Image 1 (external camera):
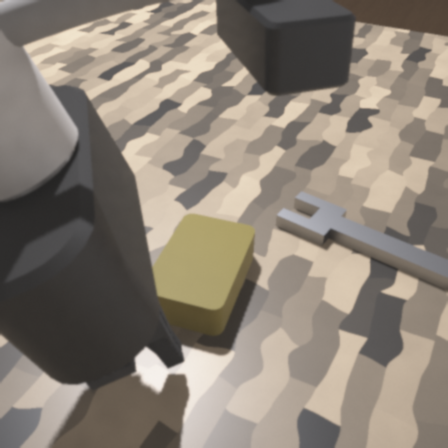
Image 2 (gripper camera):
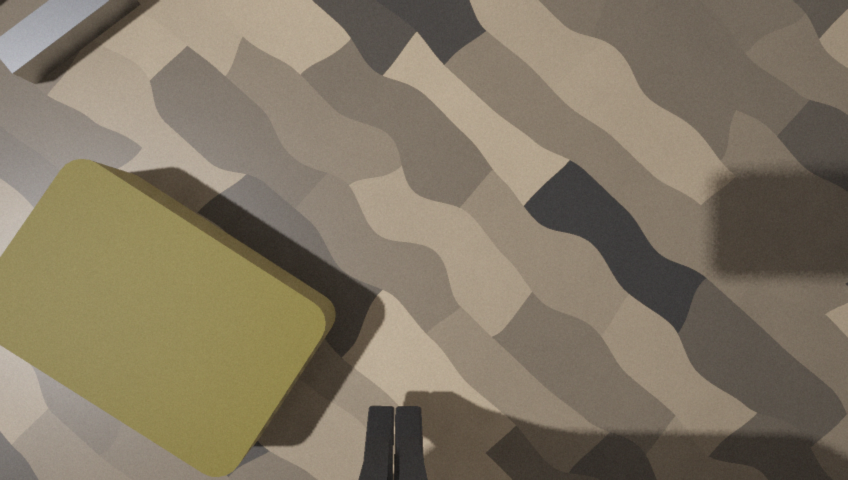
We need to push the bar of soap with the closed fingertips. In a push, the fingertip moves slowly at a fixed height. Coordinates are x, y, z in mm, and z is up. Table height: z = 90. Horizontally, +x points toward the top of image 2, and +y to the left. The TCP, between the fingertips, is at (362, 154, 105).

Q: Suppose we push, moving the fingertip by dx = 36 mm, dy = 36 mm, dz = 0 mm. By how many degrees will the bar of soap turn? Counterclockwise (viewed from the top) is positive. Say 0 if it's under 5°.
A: 17
